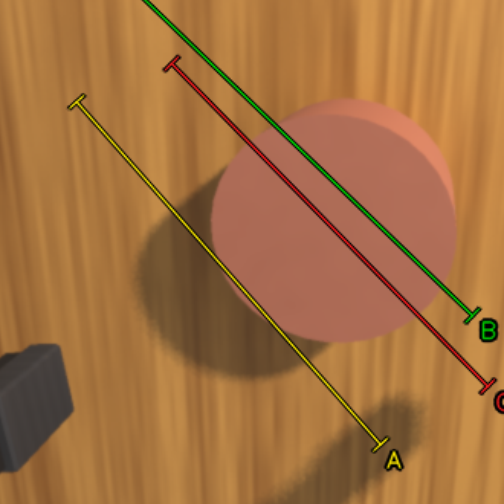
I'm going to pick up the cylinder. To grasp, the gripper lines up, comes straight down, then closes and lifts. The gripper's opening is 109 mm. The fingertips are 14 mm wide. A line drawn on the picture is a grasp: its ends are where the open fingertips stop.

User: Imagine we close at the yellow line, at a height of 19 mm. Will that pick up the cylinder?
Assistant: No.
